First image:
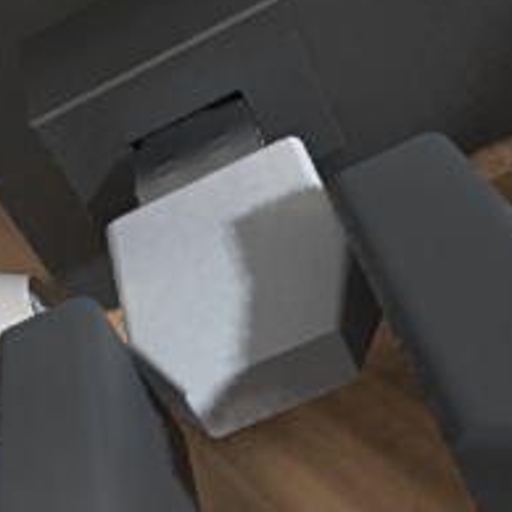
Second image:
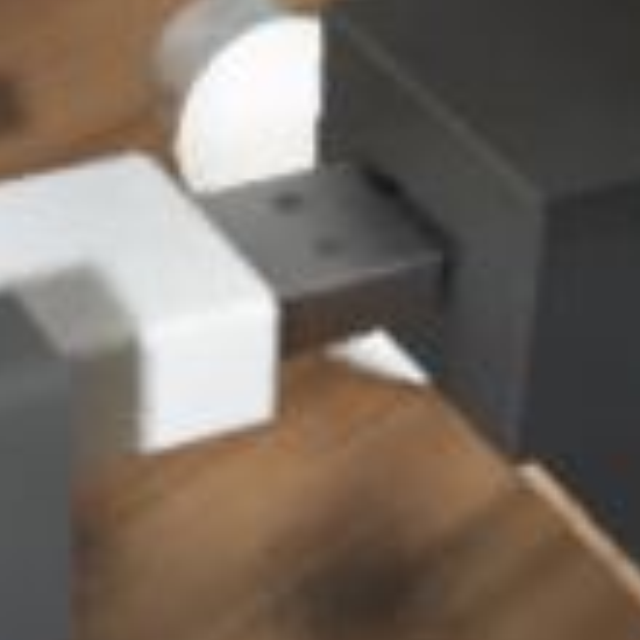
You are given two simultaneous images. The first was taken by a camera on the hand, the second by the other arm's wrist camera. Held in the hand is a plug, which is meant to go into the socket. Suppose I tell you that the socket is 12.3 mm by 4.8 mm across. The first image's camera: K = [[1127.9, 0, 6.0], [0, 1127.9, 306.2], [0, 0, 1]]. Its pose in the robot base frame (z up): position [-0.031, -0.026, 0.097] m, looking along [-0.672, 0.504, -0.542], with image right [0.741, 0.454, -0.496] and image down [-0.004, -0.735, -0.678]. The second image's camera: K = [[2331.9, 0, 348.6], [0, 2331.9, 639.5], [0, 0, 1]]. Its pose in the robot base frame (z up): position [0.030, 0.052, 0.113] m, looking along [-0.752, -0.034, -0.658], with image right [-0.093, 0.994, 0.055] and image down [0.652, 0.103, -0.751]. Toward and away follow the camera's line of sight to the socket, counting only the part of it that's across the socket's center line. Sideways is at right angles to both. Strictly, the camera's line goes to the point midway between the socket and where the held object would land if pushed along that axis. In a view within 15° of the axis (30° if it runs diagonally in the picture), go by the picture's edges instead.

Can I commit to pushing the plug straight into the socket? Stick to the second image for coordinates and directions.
Yes. It's lined up and straight, so guide it straight in.
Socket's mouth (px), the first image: (190, 137)
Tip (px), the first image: (192, 144)
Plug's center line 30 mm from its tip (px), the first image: (259, 345)
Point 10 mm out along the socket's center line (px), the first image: (208, 192)
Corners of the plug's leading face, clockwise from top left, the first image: (125, 154), (241, 96), (259, 133), (145, 188)
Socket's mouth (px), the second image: (410, 231)
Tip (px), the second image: (393, 237)
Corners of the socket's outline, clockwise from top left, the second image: (364, 148), (466, 247), (459, 318), (359, 217)
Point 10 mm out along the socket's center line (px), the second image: (260, 267)
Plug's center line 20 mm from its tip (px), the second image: (81, 313)
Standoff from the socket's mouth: 1.2 mm
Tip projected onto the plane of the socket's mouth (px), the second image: (410, 232)
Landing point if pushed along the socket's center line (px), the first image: (190, 137)
